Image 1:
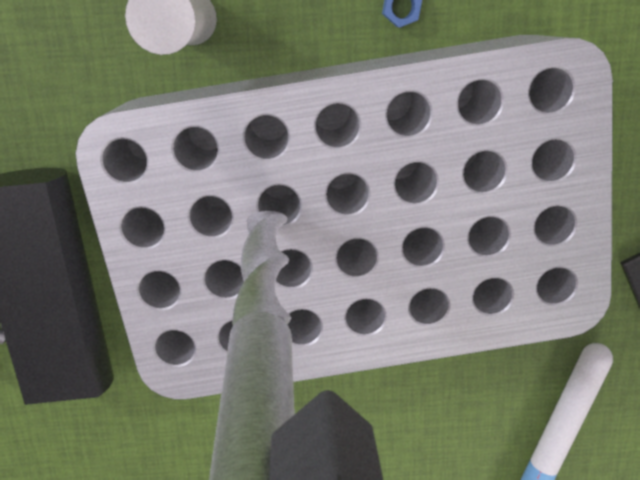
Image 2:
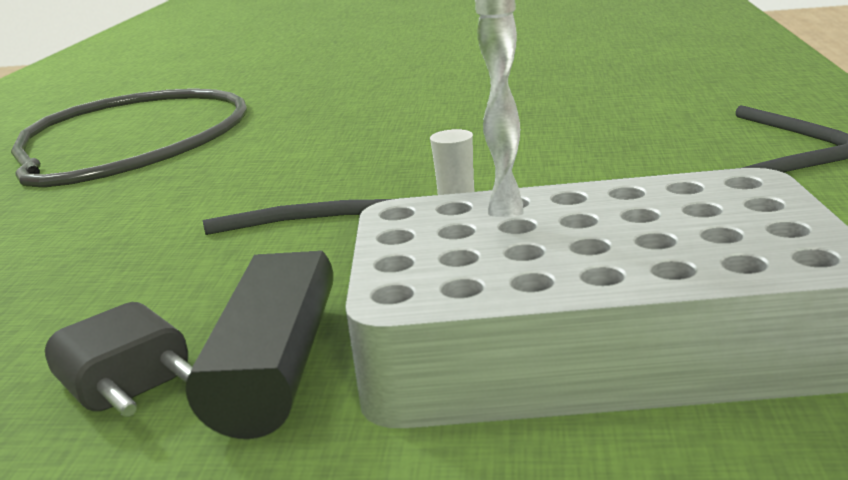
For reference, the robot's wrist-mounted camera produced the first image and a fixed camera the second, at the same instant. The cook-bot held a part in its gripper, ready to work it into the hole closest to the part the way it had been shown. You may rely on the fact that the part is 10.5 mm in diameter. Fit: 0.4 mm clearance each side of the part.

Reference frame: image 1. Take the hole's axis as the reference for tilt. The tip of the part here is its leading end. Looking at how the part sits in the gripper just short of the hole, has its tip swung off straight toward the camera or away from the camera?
Its tip has swung 2° toward the camera.
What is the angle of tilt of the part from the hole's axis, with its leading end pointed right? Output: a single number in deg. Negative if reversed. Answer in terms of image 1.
-1
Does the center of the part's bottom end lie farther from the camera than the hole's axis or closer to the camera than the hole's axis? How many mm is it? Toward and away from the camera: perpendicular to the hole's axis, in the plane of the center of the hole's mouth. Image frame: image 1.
2.5 mm farther
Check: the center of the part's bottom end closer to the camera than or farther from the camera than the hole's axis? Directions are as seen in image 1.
farther
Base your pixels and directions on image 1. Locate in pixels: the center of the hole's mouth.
(279, 205)
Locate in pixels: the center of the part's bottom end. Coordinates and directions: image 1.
(267, 219)
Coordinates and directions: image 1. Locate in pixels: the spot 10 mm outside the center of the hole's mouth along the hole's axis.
(278, 217)
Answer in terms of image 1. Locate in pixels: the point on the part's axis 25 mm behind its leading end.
(265, 258)
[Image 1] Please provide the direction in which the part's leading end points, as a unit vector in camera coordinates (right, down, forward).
[-0.06, -0.37, 0.93]
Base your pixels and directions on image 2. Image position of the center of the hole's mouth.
(517, 225)
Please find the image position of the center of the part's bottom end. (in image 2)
(505, 213)
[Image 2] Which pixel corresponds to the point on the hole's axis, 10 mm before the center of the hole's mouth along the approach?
(515, 194)
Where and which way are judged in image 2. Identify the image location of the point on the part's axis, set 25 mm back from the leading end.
(501, 133)
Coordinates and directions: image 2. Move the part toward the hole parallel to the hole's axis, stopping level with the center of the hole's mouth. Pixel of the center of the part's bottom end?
(506, 228)
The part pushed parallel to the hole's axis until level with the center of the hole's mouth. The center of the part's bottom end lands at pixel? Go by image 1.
(267, 214)
